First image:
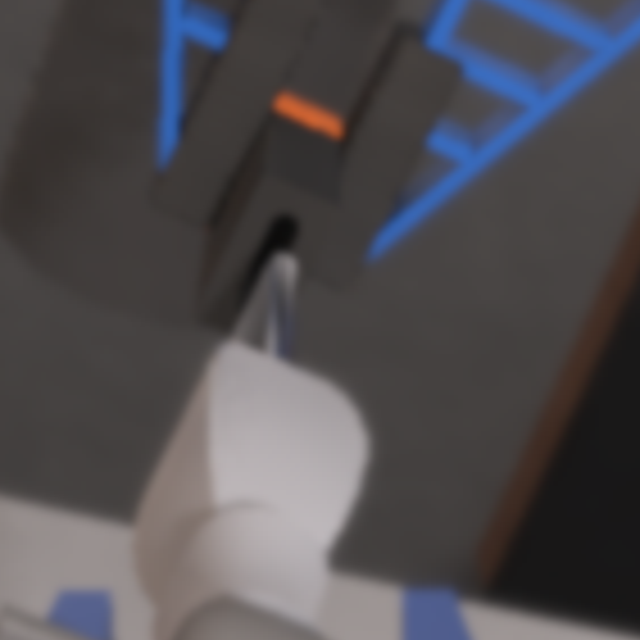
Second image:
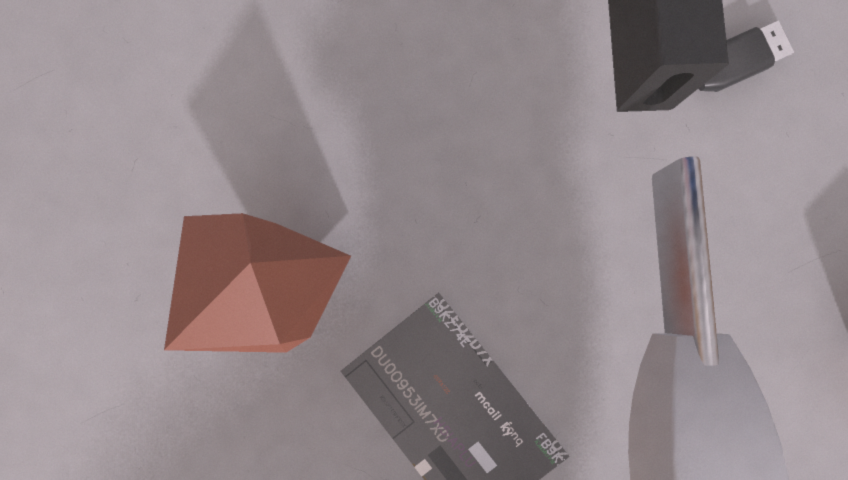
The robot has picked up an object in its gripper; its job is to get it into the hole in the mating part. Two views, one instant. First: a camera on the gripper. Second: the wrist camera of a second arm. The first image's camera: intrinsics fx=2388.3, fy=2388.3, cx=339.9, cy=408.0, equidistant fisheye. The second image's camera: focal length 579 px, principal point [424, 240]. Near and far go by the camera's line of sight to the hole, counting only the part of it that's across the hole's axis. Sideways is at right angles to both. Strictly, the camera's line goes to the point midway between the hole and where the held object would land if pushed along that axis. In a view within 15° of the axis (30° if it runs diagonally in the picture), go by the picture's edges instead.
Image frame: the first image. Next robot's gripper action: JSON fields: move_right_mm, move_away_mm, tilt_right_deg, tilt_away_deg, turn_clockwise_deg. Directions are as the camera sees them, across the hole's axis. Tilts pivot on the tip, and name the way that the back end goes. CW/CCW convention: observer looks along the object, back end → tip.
{"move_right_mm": 0.0, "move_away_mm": 0.0, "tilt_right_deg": 0, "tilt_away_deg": 0, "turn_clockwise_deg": 0}
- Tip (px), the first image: [263, 303]
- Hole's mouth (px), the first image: [266, 264]
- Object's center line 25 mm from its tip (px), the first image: [253, 429]
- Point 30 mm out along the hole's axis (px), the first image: [254, 405]
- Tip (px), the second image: [674, 166]
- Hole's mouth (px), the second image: [667, 90]
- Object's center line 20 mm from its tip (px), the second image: [689, 340]
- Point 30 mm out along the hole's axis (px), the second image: [689, 347]
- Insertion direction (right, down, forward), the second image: [-0.04, -0.99, 0.12]
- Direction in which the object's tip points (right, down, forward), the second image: [-0.04, -0.99, 0.12]
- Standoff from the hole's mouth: 9.3 mm
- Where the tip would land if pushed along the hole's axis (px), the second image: [667, 89]
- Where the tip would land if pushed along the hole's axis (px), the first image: [266, 264]
